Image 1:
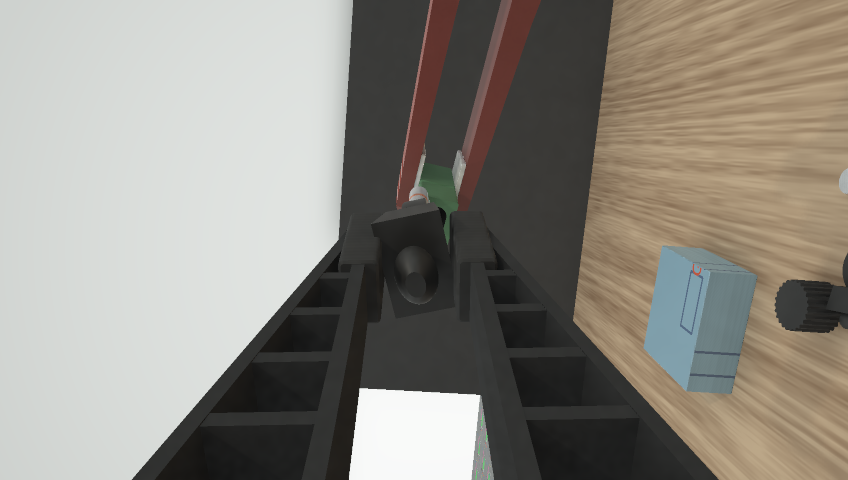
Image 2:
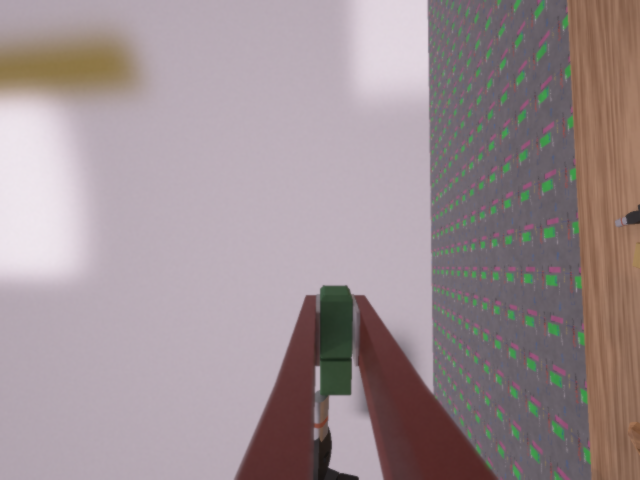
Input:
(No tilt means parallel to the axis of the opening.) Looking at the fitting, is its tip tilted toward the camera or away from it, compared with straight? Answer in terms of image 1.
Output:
away
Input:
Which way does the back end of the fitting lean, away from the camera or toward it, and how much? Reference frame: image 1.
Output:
Toward the camera, 3 degrees.
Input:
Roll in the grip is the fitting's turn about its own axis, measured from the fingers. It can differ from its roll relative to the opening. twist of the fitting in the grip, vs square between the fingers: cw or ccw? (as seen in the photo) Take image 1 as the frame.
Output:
ccw
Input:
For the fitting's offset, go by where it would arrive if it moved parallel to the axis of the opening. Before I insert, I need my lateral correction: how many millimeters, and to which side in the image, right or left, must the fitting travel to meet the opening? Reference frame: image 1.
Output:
3.4 mm, right
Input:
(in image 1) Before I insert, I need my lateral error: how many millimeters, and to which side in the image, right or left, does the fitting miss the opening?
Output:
3.4 mm, left
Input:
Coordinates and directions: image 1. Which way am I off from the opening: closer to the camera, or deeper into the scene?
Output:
Closer to the camera.
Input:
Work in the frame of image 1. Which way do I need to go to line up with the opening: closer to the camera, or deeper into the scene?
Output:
Deeper into the scene.
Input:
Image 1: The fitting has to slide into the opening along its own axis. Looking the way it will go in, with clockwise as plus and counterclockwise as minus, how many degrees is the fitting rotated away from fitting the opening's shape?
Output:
-26°
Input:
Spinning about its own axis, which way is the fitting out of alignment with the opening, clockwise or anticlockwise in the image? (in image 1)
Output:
It's out anticlockwise.
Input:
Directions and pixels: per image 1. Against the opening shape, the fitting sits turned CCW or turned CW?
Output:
CCW
